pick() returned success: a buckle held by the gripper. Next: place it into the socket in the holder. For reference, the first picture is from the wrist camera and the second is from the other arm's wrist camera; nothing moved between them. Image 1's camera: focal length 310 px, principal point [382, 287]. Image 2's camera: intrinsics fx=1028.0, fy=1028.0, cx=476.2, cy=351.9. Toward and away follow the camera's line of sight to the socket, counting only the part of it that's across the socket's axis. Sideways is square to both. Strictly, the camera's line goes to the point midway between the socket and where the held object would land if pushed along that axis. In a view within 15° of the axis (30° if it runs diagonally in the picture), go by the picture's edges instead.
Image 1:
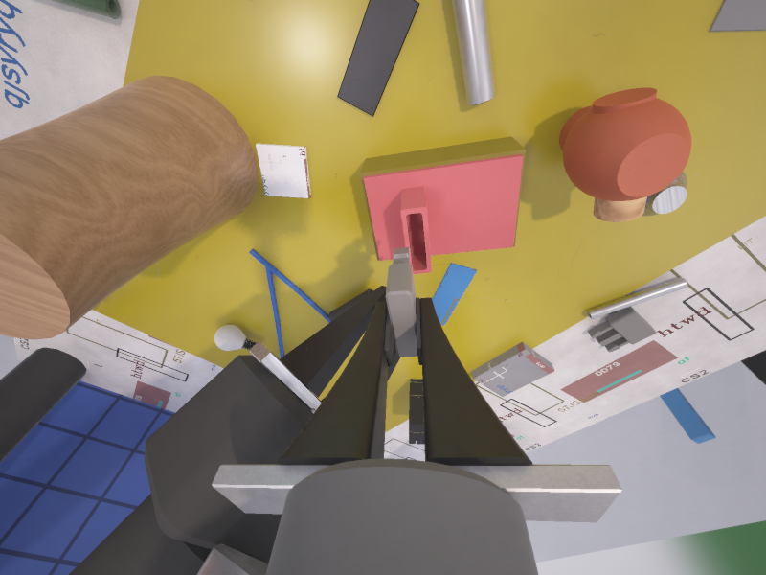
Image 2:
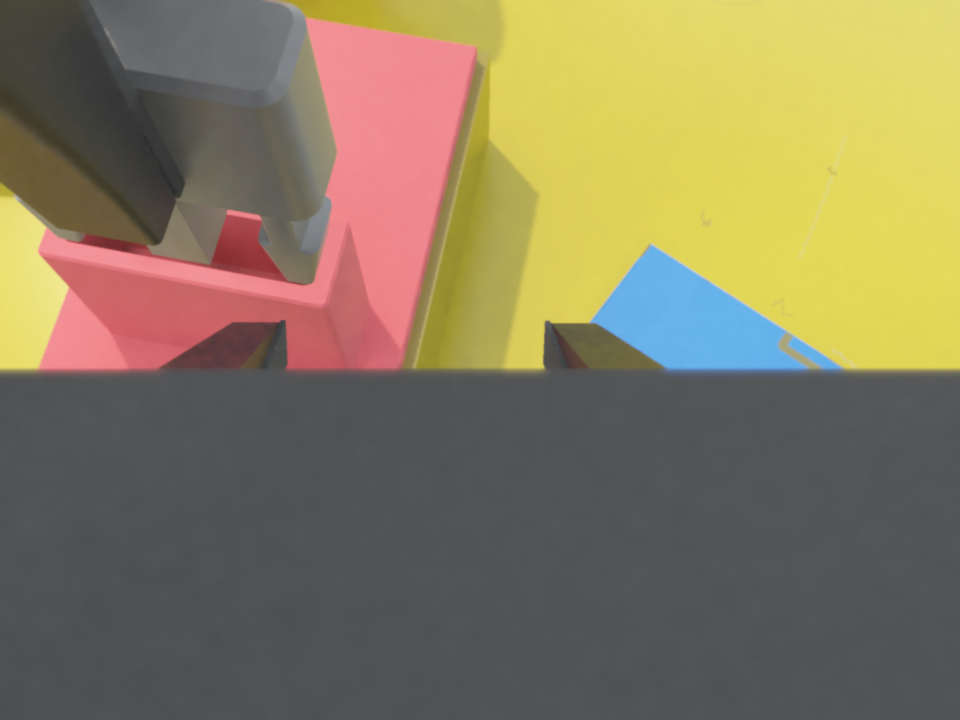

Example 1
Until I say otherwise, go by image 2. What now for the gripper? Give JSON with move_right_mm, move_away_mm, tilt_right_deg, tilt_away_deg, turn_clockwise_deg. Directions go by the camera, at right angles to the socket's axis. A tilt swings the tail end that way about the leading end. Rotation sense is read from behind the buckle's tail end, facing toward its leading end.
{"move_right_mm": -0.1, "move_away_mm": 10.2, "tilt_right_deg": 0, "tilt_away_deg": 0, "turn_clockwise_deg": 0}
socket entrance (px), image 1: [417, 243]
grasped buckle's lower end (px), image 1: [405, 273]
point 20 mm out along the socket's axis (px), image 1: [418, 263]
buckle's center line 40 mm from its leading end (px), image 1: [404, 328]
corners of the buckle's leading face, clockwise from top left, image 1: [393, 248], [409, 247], [415, 296], [401, 297]
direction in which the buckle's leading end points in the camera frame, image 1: [0.07, -0.62, 0.78]
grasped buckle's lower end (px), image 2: [192, 232]
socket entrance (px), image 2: [193, 236]
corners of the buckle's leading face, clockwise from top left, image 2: [75, 181], [329, 227], [313, 285], [54, 237]
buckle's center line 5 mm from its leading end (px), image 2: [180, 212]
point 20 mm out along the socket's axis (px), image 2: [150, 161]
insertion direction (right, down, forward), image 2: [0.00, 0.35, 0.94]
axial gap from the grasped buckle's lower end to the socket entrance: 18 mm
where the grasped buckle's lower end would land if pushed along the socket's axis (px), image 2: [226, 293]
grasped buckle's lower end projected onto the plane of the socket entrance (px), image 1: [405, 255]
